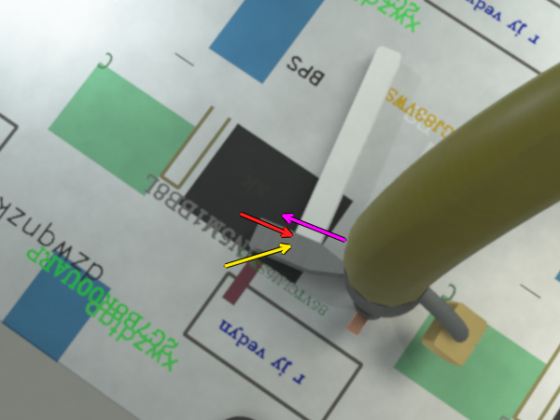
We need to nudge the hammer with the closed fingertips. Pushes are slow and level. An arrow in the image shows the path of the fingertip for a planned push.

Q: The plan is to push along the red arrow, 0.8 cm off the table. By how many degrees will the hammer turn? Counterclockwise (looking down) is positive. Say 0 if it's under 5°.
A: 0
